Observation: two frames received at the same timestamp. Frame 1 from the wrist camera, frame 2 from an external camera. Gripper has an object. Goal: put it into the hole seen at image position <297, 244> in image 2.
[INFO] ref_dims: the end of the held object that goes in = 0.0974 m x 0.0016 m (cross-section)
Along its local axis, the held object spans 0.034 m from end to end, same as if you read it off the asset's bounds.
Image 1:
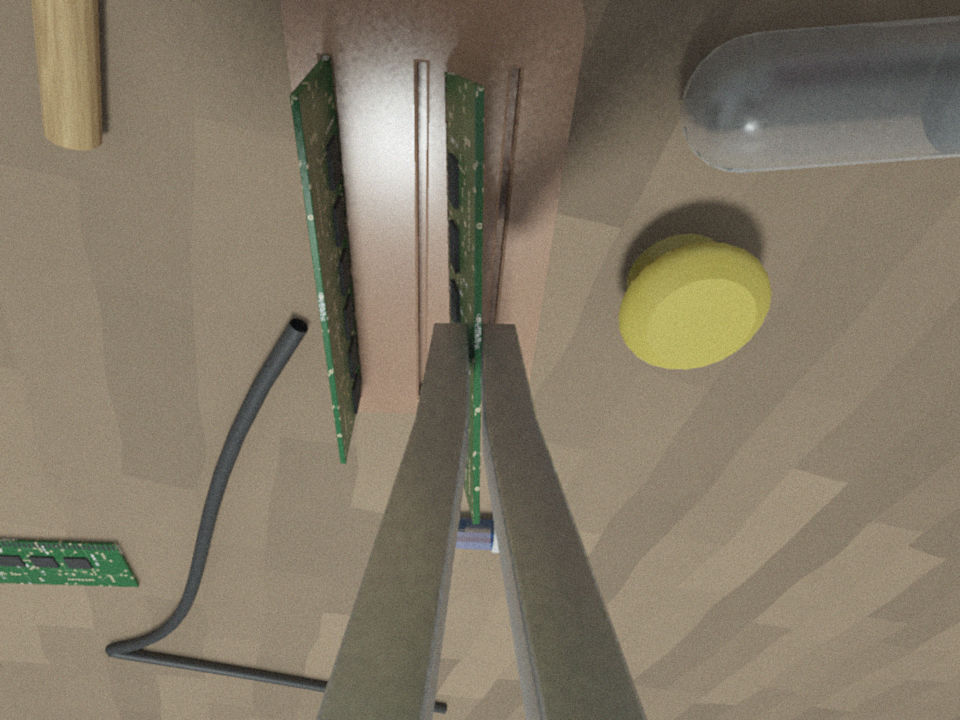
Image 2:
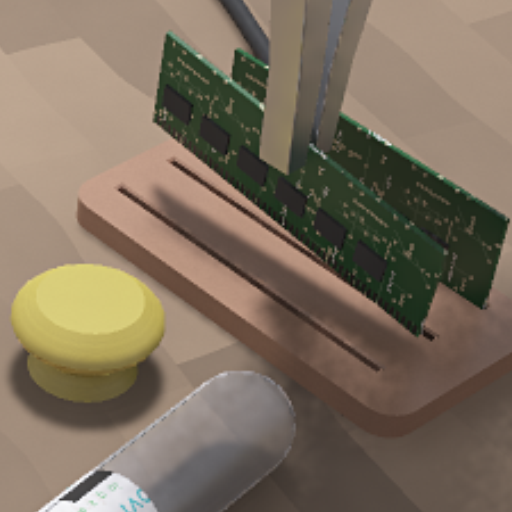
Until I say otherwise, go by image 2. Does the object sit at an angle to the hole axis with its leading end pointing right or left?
Left
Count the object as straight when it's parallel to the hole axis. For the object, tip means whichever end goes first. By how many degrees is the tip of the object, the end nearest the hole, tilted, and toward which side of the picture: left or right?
2° to the left
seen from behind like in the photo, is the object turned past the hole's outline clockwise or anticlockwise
anticlockwise
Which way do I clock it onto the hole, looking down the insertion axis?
Clockwise
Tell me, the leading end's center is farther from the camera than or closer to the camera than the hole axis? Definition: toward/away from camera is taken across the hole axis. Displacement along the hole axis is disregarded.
Closer
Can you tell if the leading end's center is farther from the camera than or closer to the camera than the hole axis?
Closer
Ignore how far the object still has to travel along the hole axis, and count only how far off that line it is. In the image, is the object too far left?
Yes
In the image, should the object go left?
No
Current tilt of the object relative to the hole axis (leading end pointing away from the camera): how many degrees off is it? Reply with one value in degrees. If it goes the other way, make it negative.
14
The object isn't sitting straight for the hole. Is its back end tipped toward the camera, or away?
Toward
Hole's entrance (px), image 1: (421, 264)
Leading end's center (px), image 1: (451, 286)
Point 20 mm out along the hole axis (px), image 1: (416, 306)
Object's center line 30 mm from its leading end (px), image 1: (473, 341)
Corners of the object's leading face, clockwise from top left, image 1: (444, 84), (451, 84), (456, 431), (451, 432)
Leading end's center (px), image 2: (283, 225)
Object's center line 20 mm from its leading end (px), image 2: (294, 176)
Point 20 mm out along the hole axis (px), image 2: (309, 184)
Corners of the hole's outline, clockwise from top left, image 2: (174, 164), (179, 161), (430, 331), (424, 334)
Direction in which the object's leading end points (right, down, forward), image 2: [0.01, 0.47, 0.88]
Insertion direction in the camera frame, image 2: [-0.01, 0.67, 0.74]
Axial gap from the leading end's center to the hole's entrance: 0.0106 m
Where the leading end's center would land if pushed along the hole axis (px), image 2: (277, 256)
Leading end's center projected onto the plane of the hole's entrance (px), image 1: (452, 264)
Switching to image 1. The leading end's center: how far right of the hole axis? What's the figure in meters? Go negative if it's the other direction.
0.0082
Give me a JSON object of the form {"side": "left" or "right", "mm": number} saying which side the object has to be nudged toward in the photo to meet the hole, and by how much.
{"side": "left", "mm": 8.2}
